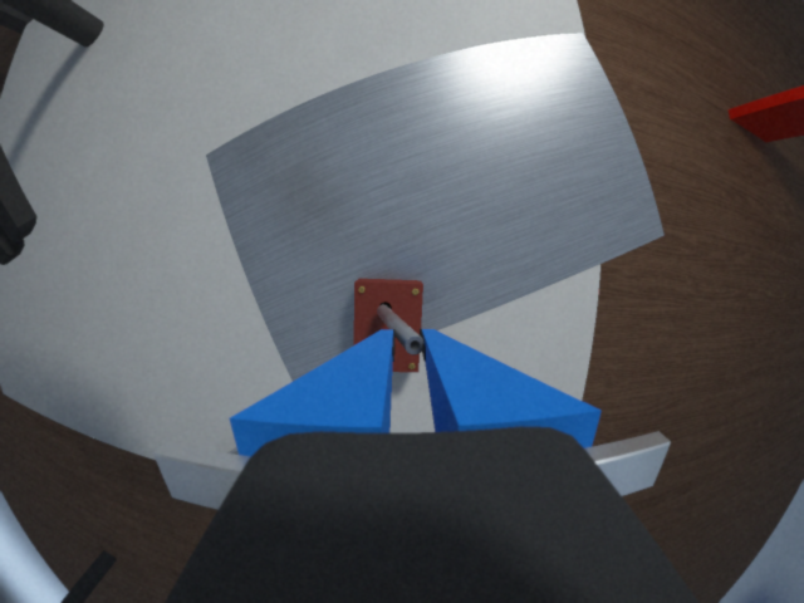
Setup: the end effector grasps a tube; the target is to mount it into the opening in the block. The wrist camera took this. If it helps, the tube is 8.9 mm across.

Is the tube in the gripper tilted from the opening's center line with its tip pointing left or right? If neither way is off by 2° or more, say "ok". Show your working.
Tip at (383, 311)
50 mm back along its center line: (396, 325)
If it were straight, that would be at (378, 328)
The difference has a component of 17.5 px right
At about 1.79 px/mm, that's 17.5 / 1.79 = 9.8 mm
Its rear end leans asin(9.8 / 50) = 11° that way, so its tip points left
Final answer: left
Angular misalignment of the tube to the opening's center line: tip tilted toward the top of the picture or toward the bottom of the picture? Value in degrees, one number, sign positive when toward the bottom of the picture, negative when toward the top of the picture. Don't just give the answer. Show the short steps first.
Tip at (383, 311)
50 mm back along its center line: (396, 325)
If it were straight, that would be at (378, 328)
The difference has a component of 2.5 px toward the top of the picture
At about 1.74 px/mm, that's 2.5 / 1.74 = 1.4 mm
Its rear end leans asin(1.4 / 50) = 2° that way, so its tip points toward the bottom of the picture
Final answer: +2
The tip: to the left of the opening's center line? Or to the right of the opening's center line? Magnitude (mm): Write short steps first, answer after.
Tip at (383, 311), opening at (385, 307)
Gap along the axis ≈ 7.3 mm
Pushed straight in, it lands at (383, 309)
Its miss has a component of 1.8 px left
Scale that way ≈ 1.38 px/mm
Offset = 1.8 / 1.38 = 1.3 mm
Final answer: 1.3 mm left
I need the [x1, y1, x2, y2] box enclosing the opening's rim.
[379, 301, 391, 314]
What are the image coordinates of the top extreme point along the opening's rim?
(385, 301)
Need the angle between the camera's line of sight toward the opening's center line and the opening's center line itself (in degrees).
11
